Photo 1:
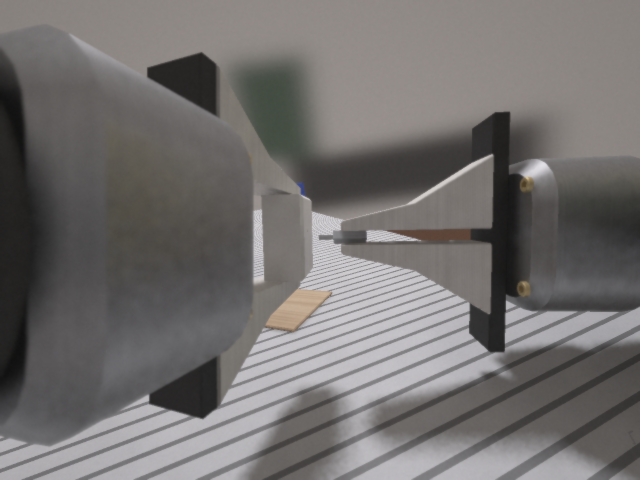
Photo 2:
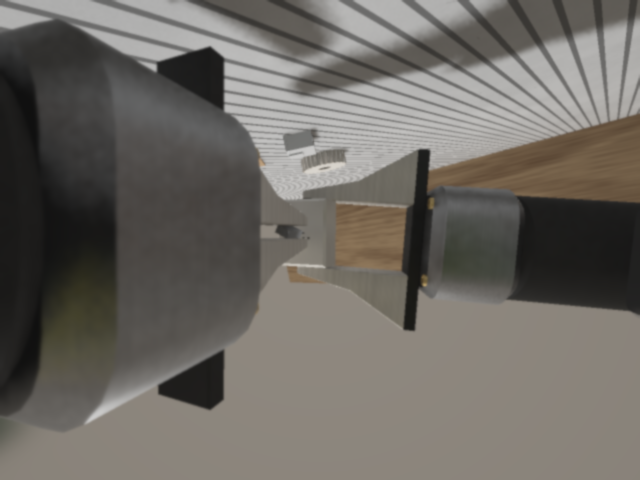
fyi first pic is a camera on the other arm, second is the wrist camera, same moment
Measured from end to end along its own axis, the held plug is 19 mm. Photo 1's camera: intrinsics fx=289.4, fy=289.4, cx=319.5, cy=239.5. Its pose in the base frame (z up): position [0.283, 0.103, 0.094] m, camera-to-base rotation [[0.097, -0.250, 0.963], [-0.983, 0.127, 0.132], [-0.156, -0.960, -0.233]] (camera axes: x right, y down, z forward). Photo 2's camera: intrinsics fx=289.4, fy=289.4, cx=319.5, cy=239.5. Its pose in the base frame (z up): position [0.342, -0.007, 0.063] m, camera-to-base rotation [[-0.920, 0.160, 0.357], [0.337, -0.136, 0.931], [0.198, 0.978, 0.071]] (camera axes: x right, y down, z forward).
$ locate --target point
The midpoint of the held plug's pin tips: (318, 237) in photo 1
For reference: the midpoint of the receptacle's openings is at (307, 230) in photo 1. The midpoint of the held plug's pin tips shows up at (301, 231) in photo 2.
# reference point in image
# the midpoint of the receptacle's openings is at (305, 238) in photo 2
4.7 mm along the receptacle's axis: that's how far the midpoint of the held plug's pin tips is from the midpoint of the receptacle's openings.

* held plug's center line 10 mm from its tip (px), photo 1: (343, 237)
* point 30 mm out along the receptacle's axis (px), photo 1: (381, 229)
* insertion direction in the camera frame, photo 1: [-0.99, 0.01, 0.10]
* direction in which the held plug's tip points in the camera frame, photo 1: [-0.99, 0.01, 0.10]
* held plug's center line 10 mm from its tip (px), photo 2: (292, 231)
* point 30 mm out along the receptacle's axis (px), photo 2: (274, 239)
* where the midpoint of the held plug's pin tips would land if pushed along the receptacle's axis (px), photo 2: (305, 231)
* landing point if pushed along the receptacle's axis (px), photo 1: (307, 237)
